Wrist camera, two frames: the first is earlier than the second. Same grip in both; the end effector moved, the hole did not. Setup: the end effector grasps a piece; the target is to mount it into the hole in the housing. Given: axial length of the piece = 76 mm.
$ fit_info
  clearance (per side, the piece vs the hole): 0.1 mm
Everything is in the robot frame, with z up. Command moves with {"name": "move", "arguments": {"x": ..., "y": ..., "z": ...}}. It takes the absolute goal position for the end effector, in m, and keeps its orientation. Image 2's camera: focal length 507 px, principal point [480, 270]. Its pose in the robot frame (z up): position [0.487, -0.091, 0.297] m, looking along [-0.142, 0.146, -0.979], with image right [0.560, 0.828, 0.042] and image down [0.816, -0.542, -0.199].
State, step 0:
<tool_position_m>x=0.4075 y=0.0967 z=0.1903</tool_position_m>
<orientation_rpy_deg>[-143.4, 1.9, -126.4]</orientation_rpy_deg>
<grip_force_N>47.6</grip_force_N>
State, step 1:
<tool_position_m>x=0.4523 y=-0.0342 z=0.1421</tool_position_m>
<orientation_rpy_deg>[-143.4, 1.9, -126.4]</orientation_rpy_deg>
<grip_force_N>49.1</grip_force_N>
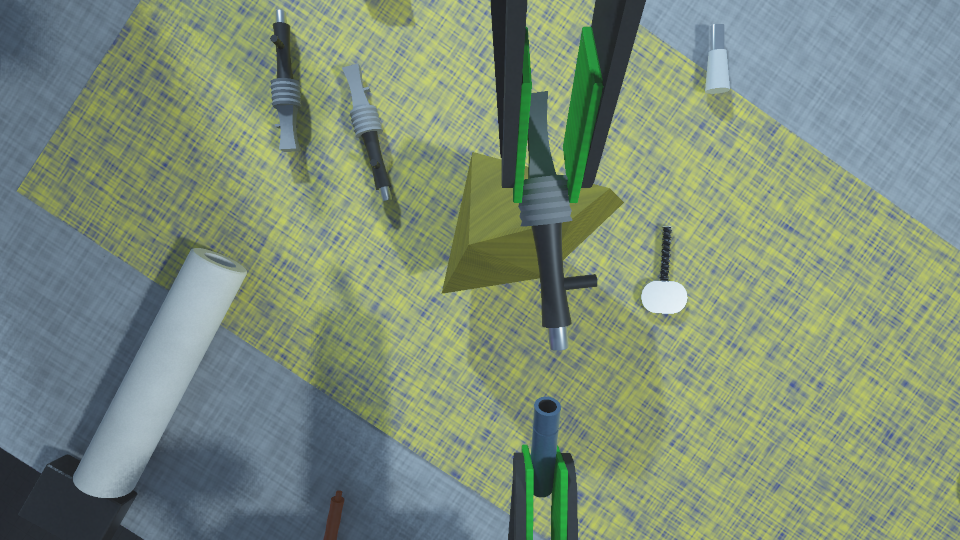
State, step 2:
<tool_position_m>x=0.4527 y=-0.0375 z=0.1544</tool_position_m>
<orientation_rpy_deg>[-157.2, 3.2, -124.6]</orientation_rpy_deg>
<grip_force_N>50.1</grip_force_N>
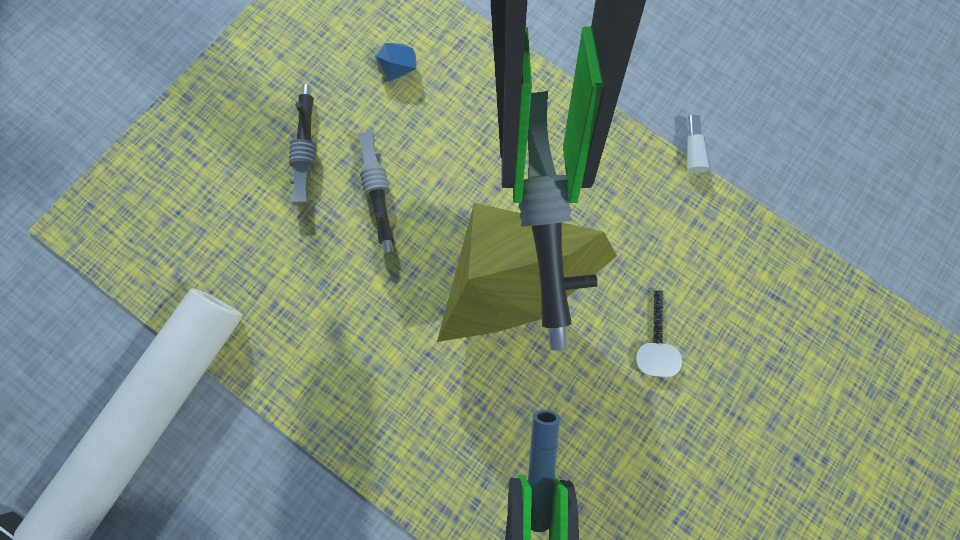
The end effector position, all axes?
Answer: x=0.4527 y=-0.0375 z=0.1544
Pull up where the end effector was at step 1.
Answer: x=0.4523 y=-0.0342 z=0.1421
